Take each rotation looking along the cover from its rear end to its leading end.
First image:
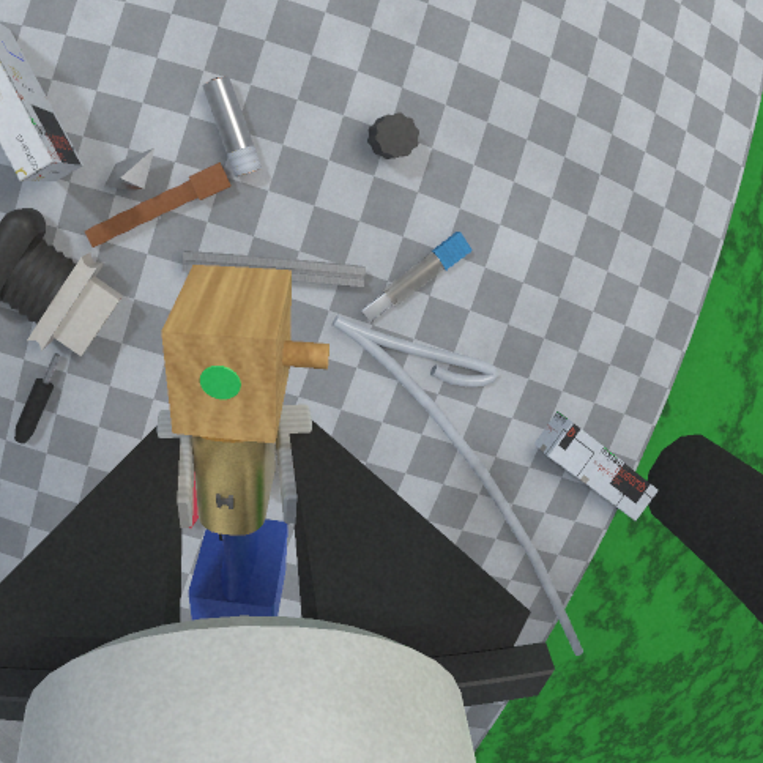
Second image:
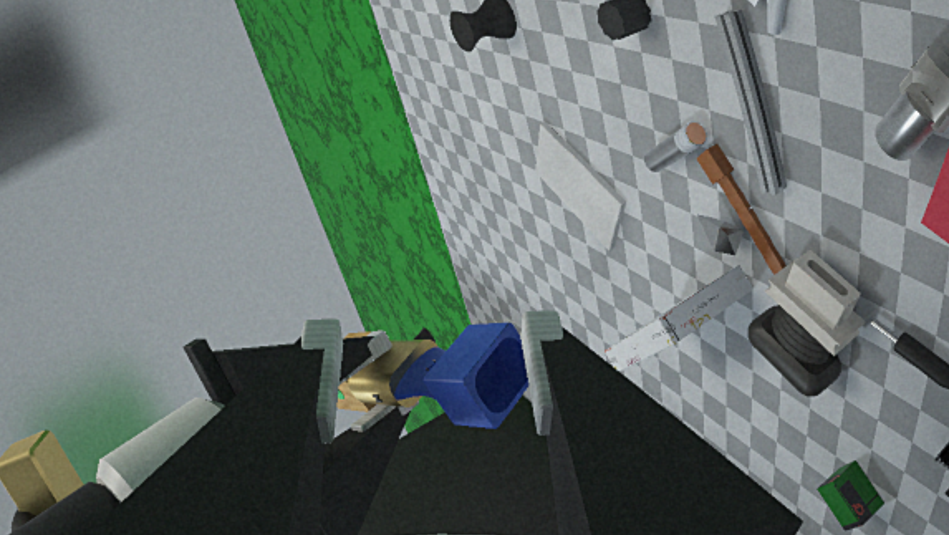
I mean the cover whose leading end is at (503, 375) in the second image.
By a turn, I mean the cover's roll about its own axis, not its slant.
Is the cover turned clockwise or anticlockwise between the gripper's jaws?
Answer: Clockwise

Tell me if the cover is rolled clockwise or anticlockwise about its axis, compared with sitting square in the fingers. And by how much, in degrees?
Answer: Clockwise, 11°
